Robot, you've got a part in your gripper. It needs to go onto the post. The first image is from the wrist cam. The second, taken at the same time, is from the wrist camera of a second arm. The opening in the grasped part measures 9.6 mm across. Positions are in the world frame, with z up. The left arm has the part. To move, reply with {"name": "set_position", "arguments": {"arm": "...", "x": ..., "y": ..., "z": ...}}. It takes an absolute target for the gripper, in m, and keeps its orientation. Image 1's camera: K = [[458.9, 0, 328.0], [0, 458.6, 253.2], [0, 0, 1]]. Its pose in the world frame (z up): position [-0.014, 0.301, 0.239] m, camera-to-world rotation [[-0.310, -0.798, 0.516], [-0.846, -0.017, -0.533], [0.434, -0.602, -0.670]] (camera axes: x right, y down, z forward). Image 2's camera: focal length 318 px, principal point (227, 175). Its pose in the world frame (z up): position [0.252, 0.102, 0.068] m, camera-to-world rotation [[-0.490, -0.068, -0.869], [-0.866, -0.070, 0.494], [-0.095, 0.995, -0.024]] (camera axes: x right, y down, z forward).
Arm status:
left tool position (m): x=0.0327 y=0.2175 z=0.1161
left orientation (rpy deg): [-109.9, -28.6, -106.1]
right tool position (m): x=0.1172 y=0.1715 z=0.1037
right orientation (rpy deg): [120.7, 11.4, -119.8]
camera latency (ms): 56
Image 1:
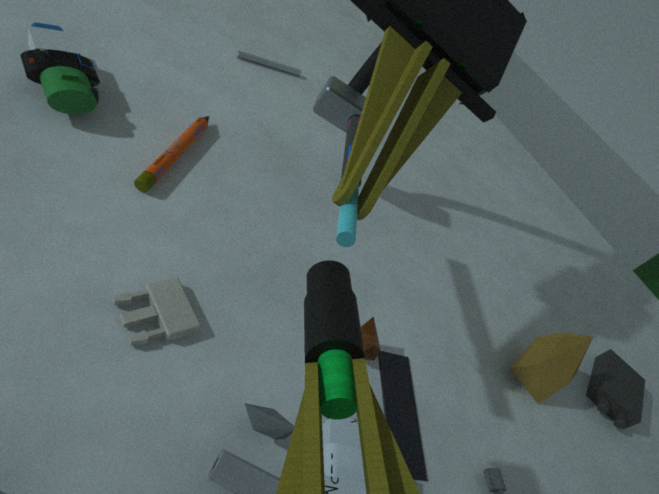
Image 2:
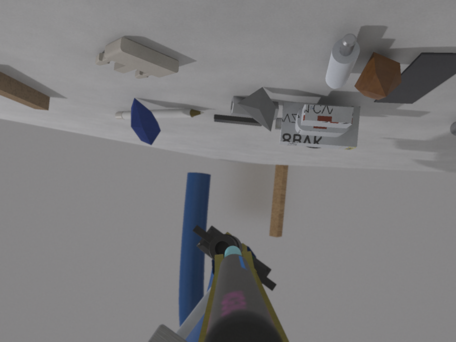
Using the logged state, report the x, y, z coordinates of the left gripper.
x=0.0327 y=0.2175 z=0.1161
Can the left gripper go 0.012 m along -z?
{"name": "set_position", "arguments": {"arm": "left", "x": 0.0327, "y": 0.2175, "z": 0.1041}}
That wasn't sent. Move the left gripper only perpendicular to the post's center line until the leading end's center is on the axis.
{"name": "set_position", "arguments": {"arm": "left", "x": 0.0296, "y": 0.2119, "z": 0.1156}}
